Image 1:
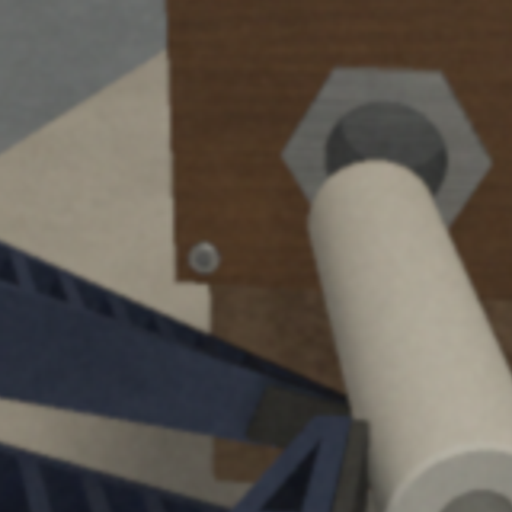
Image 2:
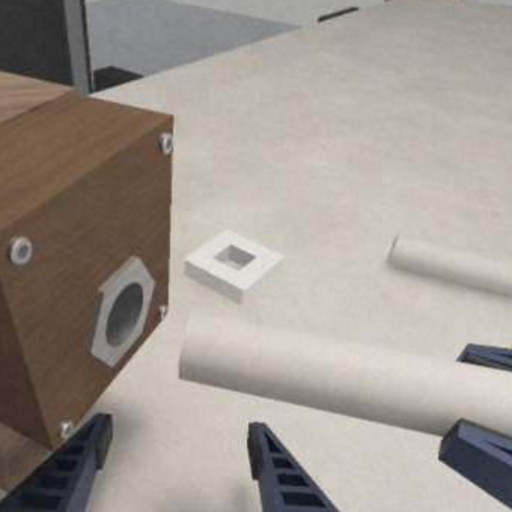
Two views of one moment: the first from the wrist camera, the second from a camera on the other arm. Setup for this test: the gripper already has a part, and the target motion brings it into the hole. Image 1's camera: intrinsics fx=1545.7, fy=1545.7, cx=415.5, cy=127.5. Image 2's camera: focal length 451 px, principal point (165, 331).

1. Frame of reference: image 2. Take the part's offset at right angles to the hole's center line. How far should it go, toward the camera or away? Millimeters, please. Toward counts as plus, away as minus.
+1.4 mm
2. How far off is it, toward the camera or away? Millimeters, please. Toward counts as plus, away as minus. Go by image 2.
-1.4 mm
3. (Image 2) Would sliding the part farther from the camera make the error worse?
Yes
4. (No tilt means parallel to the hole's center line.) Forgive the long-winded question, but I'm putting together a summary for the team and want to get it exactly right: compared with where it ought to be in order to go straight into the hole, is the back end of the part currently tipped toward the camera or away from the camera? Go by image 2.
Away
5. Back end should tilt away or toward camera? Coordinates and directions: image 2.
toward
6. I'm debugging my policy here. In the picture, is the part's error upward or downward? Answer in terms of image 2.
Downward
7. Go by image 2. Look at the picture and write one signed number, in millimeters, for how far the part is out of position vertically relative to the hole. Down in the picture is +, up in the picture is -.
+1.5 mm
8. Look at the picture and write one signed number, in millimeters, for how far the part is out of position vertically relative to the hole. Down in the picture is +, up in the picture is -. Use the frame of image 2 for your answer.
+1.5 mm
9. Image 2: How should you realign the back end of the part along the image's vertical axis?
Tilt it down
